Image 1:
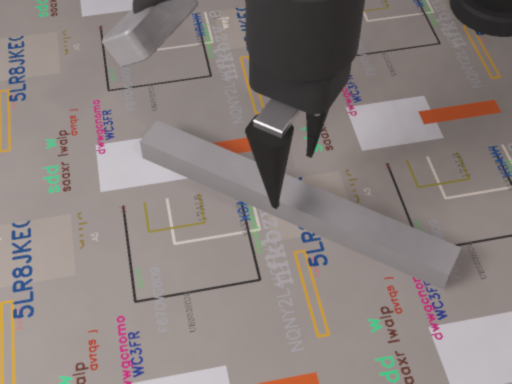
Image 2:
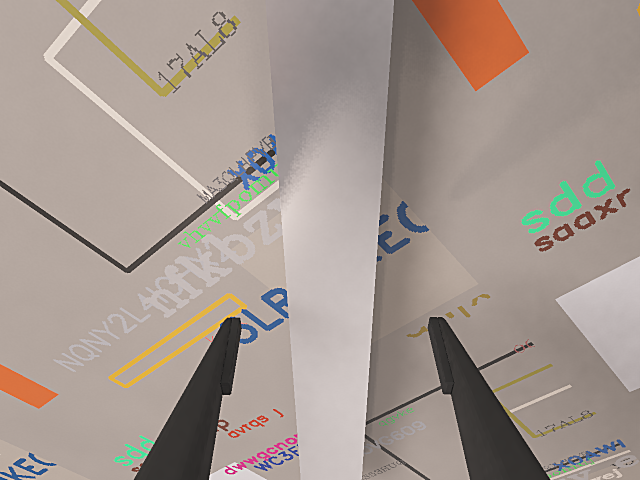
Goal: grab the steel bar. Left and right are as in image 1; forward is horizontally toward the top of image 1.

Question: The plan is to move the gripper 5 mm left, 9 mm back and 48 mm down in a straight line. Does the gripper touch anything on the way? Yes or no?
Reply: Yes
